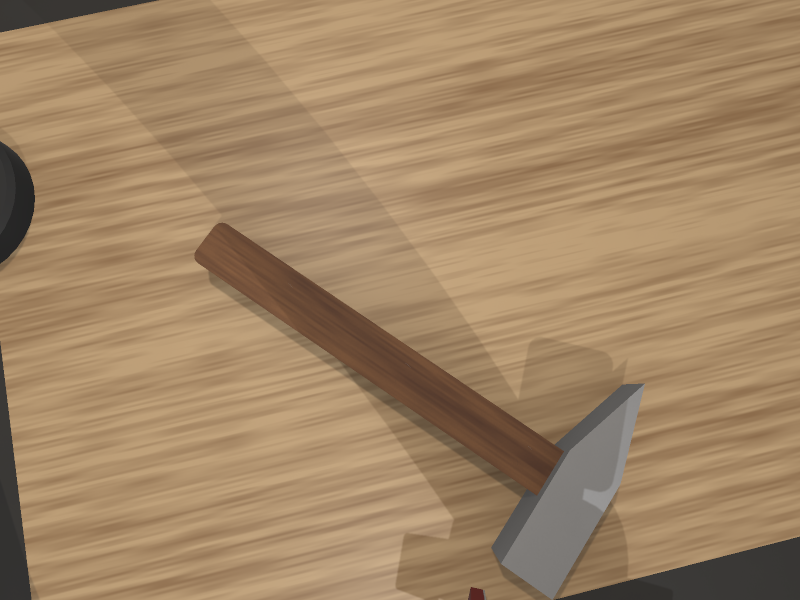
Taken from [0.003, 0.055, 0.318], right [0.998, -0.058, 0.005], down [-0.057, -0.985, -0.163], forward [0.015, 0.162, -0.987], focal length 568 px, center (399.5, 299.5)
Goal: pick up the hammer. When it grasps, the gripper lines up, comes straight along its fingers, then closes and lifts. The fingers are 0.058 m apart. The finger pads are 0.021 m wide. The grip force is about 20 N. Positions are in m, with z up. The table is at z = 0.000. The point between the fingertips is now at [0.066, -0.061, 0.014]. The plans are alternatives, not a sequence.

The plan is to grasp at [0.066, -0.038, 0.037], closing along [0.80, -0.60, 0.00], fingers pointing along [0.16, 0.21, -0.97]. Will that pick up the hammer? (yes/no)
no

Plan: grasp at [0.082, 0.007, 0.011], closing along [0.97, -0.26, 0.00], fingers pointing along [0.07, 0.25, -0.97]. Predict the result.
A finger hits the hammer on the way in.
